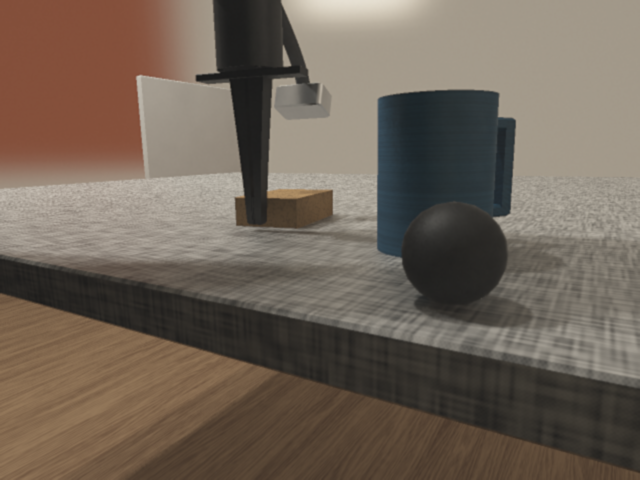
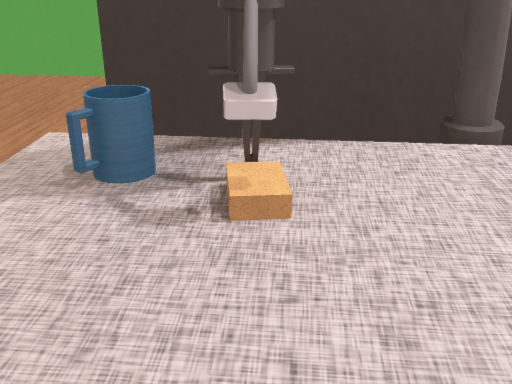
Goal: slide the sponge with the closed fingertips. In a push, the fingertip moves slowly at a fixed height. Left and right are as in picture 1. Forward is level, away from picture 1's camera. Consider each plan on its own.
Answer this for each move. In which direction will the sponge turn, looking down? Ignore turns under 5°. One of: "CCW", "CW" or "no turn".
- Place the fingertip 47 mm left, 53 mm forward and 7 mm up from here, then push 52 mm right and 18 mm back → CCW
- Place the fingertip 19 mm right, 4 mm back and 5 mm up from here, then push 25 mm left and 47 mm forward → CW
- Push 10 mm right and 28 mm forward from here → no turn
